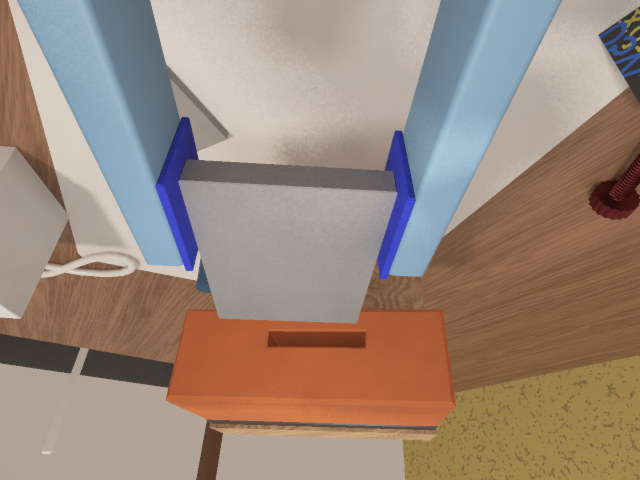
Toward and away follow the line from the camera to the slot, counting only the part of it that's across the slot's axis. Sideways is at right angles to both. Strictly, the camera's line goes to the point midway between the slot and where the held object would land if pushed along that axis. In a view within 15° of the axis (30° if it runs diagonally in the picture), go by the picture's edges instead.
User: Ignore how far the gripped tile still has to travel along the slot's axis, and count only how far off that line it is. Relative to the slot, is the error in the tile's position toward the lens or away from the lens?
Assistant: Toward the lens

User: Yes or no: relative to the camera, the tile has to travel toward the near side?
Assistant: No

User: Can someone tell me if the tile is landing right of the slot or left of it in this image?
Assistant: It's landing left of it.

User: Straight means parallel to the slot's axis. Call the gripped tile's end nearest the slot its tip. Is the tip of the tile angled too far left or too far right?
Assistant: Too far left

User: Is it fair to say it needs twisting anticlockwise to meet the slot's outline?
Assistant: No

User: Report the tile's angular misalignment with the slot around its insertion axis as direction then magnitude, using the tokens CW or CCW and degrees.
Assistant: CCW 2

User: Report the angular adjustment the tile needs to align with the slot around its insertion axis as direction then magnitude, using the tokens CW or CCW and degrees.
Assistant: CW 2

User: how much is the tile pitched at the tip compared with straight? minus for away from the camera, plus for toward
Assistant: +2°

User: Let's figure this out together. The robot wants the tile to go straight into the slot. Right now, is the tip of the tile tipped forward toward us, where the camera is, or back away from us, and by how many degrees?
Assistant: Forward toward us, 2 degrees.
